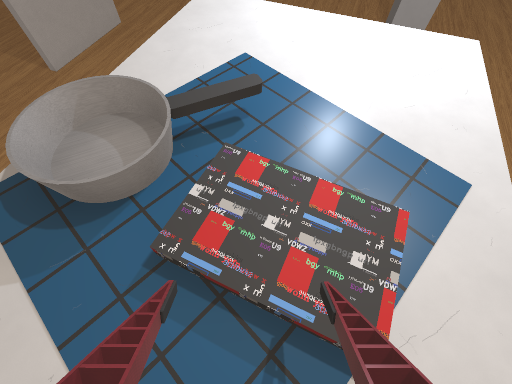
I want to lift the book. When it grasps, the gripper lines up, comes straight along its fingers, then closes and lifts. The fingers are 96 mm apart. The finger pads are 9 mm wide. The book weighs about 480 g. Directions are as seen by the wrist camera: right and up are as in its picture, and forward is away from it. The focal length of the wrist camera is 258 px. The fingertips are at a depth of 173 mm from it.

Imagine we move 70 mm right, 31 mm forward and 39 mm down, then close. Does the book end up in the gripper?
No.

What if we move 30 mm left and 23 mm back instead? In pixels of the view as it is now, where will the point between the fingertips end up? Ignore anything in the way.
(197, 300)

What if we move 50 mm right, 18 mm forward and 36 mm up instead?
(316, 228)
